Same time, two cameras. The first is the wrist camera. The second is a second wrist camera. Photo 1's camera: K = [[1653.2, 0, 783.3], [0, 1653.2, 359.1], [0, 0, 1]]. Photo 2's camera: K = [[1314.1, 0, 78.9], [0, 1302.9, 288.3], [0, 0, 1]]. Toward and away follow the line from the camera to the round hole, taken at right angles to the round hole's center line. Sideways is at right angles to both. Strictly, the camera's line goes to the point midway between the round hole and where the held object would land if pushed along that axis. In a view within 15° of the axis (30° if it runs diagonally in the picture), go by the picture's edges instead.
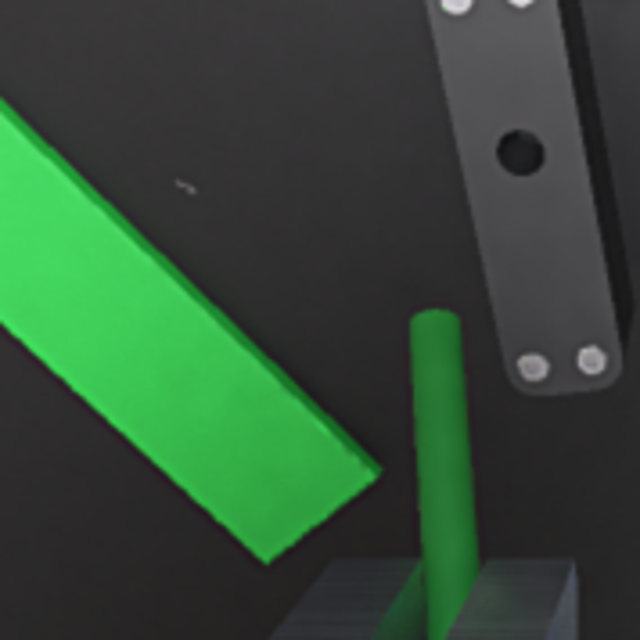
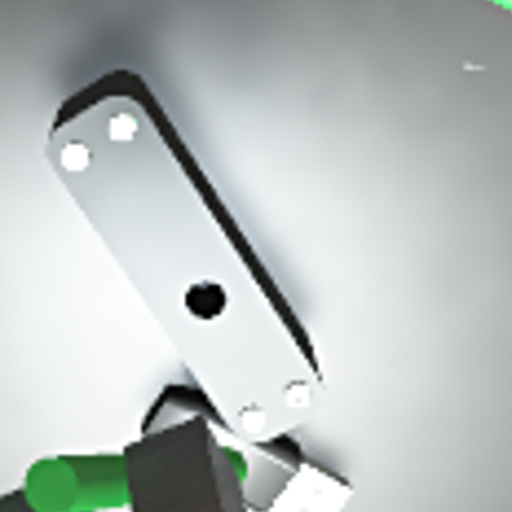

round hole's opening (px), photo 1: [520, 153]
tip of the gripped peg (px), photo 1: [435, 324]
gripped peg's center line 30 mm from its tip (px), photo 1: [451, 565]
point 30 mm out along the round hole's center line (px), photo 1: [487, 224]
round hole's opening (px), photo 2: [205, 300]
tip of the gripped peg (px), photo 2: [226, 468]
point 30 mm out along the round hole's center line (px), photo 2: [212, 370]
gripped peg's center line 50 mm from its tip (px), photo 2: [51, 486]
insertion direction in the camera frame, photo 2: [0.06, -0.35, 0.94]
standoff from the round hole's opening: 61.8 mm
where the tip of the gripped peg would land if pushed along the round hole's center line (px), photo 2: [208, 297]
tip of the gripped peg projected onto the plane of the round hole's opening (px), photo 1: [516, 155]
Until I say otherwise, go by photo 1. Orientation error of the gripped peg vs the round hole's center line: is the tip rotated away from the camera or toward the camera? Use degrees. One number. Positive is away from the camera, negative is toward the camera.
-25
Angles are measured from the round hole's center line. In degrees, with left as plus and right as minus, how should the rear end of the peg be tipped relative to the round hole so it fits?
+23°
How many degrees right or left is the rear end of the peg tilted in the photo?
23° right.
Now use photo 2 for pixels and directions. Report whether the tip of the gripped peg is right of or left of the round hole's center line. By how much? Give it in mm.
right, 0.5 mm
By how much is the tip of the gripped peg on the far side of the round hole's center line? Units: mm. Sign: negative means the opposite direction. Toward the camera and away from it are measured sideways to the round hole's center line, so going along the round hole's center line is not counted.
-0.4
